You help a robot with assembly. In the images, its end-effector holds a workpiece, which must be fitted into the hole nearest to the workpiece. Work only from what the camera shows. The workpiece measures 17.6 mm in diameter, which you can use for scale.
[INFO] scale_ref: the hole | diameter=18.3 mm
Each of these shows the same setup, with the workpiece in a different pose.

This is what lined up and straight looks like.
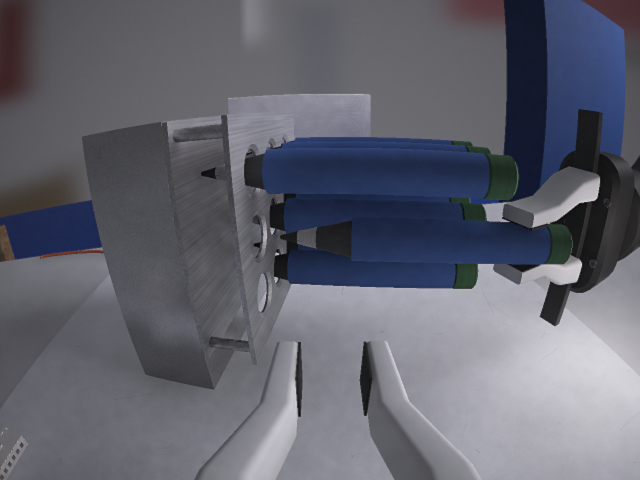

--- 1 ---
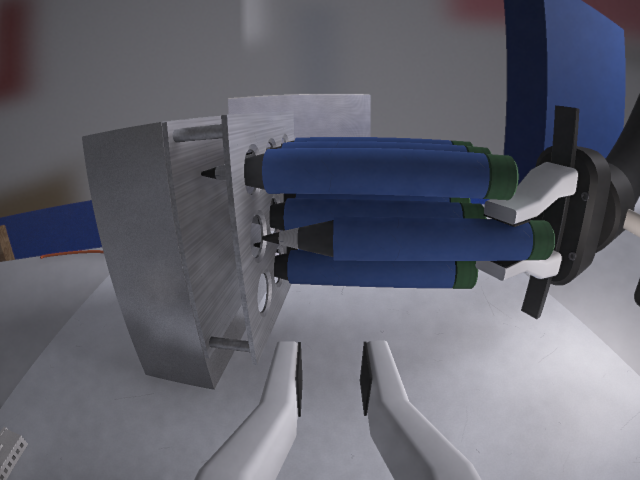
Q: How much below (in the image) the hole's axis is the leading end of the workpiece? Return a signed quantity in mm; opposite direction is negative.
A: +0.6

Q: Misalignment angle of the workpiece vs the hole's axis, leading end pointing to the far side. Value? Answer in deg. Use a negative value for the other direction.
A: -2.8

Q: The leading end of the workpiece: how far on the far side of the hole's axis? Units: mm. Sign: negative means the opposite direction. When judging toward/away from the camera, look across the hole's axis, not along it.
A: -2.0
